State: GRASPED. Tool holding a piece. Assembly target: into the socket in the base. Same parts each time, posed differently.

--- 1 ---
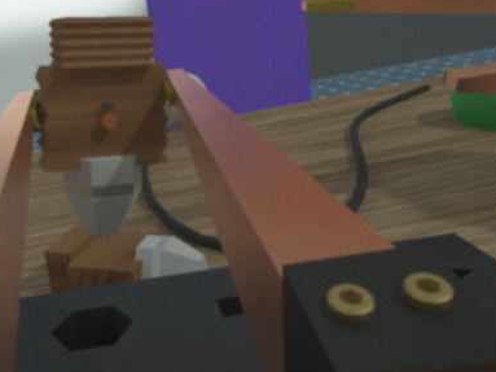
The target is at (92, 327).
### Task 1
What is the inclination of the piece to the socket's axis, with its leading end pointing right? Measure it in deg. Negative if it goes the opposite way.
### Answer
-7

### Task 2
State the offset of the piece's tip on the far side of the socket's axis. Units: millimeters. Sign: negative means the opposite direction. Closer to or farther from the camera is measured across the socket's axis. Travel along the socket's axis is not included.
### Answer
8.9

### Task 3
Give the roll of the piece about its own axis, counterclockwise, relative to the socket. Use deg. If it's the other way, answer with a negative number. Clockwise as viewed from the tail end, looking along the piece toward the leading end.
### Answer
14

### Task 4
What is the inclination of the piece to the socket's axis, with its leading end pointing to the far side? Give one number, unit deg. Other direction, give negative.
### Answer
-2

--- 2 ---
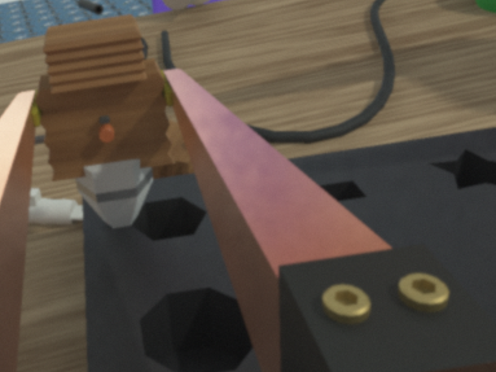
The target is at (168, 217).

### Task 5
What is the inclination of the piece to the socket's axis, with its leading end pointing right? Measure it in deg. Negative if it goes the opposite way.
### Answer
0

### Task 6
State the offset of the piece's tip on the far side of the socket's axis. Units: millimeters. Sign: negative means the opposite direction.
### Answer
2.8

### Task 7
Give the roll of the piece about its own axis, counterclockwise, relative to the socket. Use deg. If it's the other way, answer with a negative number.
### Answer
0

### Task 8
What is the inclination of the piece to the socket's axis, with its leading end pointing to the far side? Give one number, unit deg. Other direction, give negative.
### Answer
0

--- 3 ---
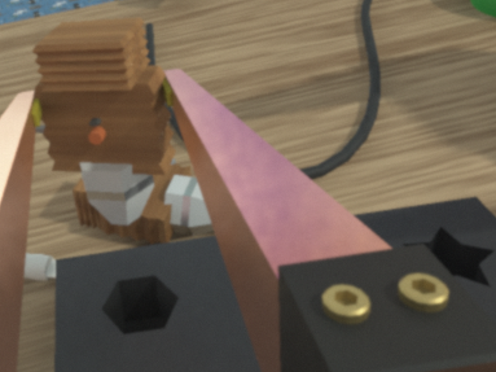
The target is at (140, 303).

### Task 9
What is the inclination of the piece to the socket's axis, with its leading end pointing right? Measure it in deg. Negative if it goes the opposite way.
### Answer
2

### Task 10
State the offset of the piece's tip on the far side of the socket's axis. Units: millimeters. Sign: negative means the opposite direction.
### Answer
18.1

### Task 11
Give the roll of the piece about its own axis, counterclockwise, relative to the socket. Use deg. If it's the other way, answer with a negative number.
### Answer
-22

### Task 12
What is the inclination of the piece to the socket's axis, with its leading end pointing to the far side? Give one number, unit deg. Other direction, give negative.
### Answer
-5

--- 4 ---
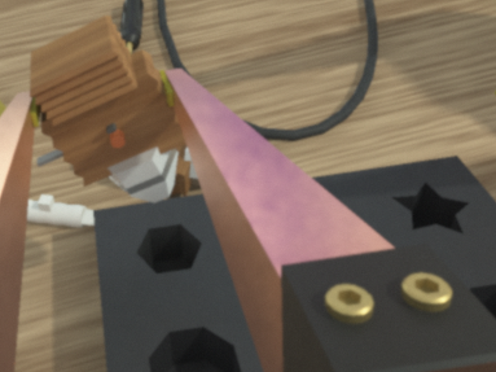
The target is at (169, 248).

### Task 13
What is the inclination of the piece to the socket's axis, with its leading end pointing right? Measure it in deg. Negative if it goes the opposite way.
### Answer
19

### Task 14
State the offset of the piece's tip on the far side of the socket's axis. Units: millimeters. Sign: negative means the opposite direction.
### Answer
-1.4

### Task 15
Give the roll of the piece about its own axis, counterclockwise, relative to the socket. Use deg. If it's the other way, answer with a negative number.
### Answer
0

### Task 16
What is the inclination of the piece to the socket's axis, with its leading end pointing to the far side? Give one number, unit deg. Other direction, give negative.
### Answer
4

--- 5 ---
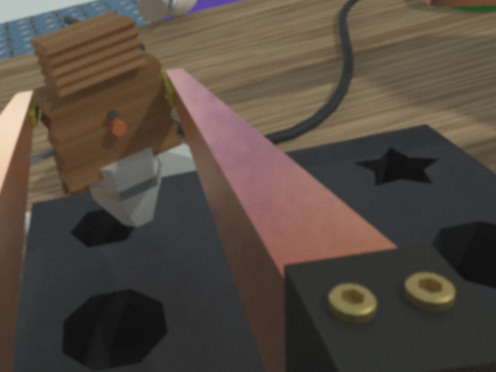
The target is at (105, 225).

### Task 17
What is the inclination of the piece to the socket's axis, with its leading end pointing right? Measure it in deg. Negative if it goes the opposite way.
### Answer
5

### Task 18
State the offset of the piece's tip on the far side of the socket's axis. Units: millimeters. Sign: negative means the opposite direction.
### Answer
-9.8

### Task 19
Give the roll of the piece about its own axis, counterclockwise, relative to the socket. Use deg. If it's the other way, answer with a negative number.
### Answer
17

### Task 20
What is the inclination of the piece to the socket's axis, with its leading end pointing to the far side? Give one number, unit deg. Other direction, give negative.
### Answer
-2

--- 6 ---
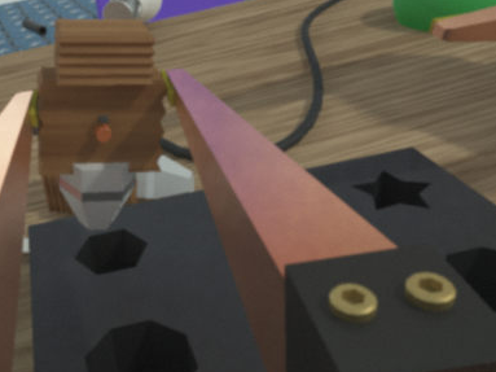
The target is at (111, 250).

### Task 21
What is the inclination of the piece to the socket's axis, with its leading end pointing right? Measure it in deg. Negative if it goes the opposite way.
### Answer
-10

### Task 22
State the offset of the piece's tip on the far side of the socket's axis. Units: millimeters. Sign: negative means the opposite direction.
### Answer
-0.2

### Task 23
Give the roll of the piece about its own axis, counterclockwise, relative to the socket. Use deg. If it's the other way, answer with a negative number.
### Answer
-1

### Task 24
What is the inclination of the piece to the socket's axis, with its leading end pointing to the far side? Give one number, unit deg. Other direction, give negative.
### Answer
-1

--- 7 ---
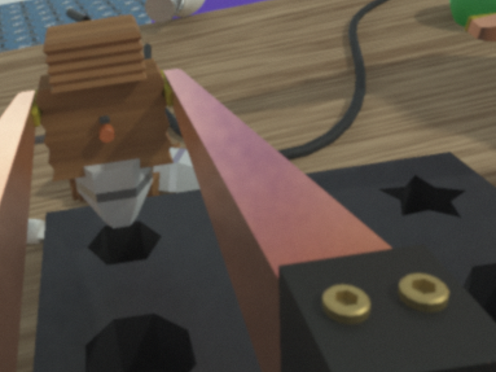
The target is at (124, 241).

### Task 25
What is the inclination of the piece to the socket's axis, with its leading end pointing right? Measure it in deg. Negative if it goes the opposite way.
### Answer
0

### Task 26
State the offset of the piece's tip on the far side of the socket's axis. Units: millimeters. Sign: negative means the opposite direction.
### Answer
0.0

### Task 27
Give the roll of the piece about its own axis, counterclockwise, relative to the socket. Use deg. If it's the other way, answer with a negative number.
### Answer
0

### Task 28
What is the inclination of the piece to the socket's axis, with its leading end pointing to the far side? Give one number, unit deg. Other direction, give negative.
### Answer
0

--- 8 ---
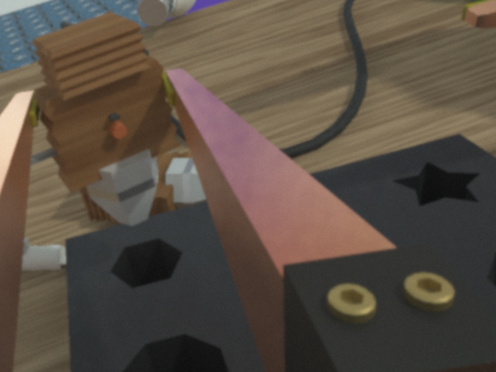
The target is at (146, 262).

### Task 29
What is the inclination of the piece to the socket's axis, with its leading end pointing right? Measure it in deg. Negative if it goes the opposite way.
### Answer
0

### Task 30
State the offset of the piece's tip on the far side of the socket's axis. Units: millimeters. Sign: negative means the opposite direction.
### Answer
2.5

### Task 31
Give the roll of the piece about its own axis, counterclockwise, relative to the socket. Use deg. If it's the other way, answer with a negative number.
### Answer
16

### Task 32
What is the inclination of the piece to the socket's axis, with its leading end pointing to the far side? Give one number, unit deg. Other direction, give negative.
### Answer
0
